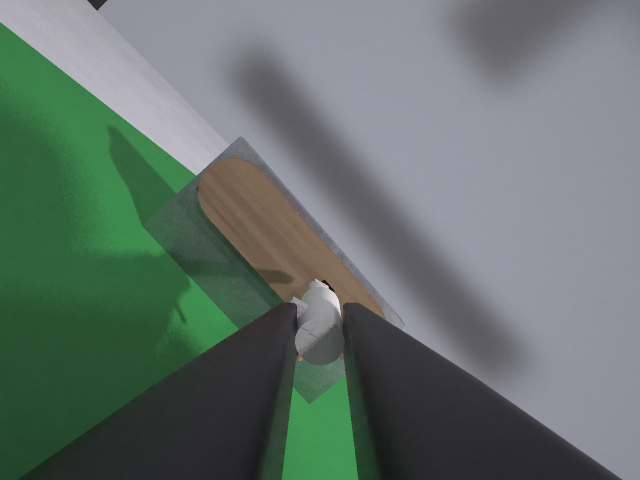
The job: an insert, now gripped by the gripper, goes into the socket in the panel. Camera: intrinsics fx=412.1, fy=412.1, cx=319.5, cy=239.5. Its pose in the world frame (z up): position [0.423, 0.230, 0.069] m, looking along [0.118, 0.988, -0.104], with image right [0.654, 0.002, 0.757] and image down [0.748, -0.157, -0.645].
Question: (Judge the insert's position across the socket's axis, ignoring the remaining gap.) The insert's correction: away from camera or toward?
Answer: Away from the camera.

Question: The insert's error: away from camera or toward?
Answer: Toward the camera.

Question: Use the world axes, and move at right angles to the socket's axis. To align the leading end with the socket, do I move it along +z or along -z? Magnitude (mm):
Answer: -z, 1 mm
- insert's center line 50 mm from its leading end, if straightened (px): [319, 337]
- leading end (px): [319, 285]

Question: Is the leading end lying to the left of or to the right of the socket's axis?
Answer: left

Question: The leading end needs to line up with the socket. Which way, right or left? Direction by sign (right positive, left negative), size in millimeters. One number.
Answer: 2
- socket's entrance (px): [326, 288]
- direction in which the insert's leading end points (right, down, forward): [0.00, -0.15, 0.99]
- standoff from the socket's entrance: 9 mm

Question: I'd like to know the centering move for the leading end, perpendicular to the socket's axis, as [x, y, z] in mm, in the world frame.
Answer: [4.5, 0.0, -0.6]
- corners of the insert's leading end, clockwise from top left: [314, 278], [328, 286], [324, 292], [311, 284]
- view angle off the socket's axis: 16 degrees

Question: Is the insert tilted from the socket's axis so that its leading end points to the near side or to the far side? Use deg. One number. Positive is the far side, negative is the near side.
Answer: 0

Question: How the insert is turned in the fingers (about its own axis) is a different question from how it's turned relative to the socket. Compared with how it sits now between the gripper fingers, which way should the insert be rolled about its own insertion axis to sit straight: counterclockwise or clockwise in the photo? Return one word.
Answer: counterclockwise

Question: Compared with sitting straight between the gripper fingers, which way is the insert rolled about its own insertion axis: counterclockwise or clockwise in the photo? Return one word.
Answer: clockwise

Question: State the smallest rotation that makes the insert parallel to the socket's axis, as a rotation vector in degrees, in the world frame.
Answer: [0, 0, 0]
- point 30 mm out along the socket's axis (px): [327, 313]

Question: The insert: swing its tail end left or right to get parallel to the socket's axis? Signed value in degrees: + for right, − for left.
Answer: 0
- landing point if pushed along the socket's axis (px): [320, 279]
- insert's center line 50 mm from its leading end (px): [319, 337]

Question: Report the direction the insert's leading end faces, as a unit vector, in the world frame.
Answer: [0.00, 1.00, 0.00]
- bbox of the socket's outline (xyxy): [317, 279, 335, 297]

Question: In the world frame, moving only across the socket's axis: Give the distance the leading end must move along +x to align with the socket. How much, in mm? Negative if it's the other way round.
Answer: 5

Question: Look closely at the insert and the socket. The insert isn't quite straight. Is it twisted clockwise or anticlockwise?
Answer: anticlockwise

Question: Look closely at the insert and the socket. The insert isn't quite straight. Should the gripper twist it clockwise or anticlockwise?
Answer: clockwise
